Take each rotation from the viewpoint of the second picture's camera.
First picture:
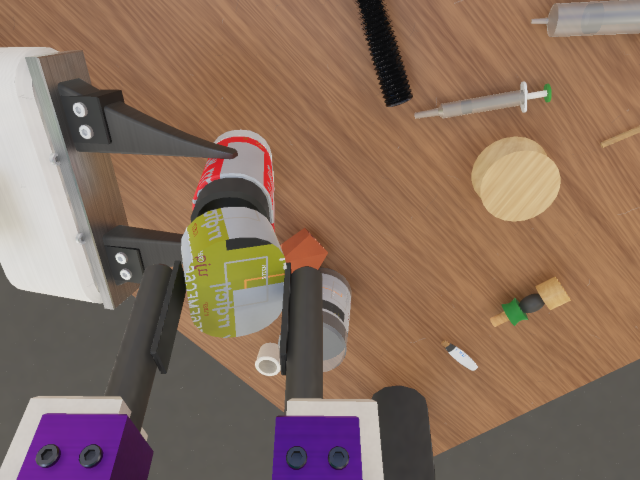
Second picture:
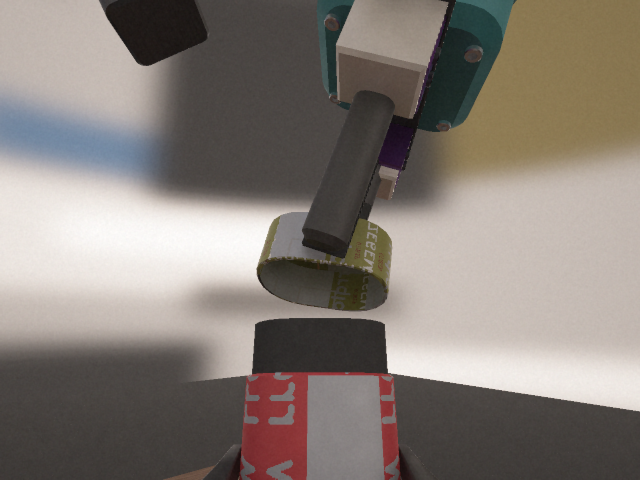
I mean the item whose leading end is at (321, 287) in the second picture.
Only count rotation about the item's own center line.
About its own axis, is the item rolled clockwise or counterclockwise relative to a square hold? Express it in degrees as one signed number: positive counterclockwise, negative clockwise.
2

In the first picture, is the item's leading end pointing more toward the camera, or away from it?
away
